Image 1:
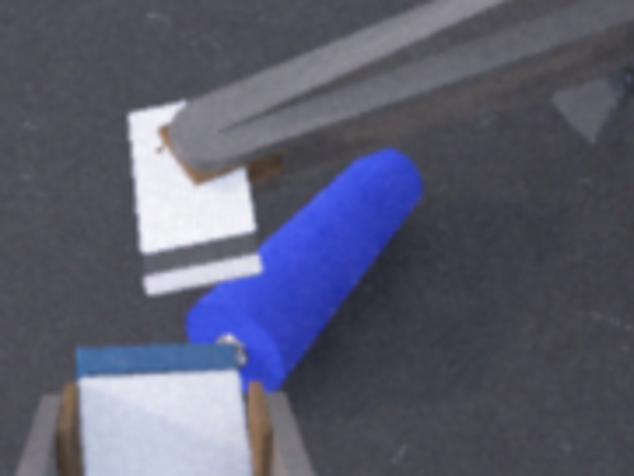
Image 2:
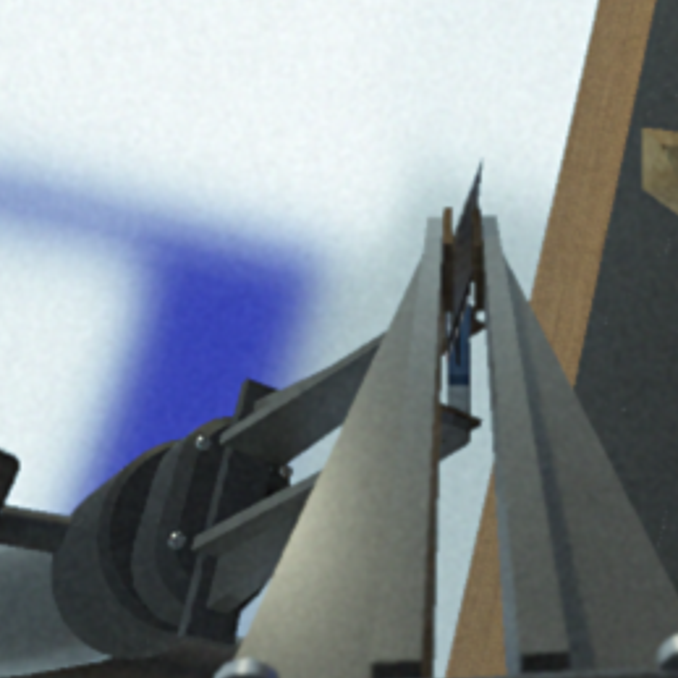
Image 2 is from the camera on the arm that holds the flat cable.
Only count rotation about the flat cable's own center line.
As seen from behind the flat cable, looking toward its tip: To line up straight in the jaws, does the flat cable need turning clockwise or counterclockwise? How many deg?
counterclockwise, 16°
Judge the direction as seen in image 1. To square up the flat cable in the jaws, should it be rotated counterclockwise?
no
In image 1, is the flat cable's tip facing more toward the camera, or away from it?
toward
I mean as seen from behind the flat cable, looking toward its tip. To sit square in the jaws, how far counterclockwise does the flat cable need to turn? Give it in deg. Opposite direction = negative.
16
